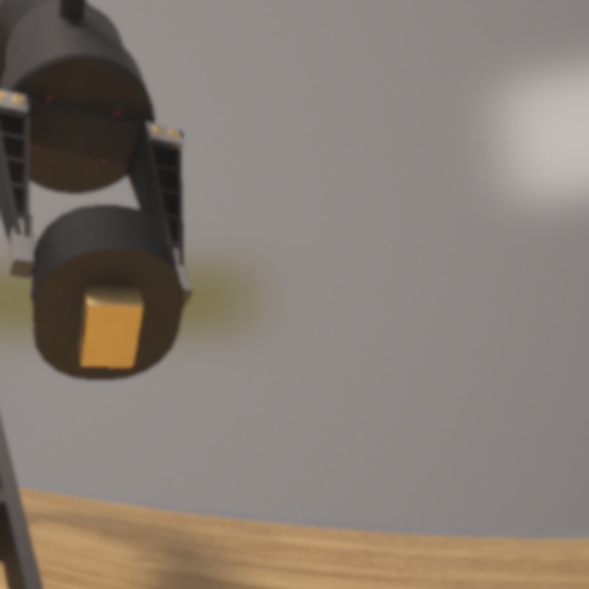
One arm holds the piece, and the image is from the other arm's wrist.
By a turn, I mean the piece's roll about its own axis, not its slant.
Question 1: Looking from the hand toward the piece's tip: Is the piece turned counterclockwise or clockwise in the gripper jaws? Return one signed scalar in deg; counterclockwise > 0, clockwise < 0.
-12
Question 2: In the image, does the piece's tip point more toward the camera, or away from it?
Toward
